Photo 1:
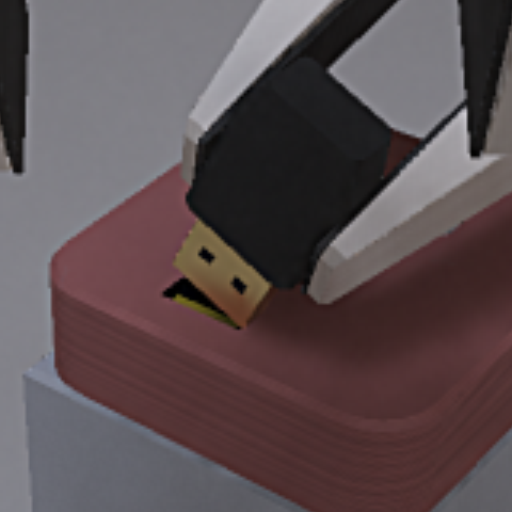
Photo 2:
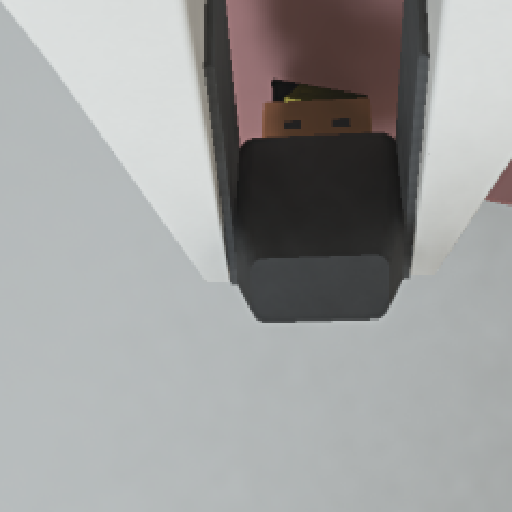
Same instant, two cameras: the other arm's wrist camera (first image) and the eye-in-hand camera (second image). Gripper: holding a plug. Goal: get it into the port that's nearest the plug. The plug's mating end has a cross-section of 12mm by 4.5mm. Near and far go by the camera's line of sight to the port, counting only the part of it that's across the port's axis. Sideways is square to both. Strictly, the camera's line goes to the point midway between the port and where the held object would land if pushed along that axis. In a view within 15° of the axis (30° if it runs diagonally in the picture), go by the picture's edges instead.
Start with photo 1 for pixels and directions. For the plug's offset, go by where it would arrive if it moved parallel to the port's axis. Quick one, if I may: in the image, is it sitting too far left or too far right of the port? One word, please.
right
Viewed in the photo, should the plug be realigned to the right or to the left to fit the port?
Left
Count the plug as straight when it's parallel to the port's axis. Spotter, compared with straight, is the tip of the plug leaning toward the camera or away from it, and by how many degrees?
Away from the camera, 17°
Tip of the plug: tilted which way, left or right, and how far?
20° to the left
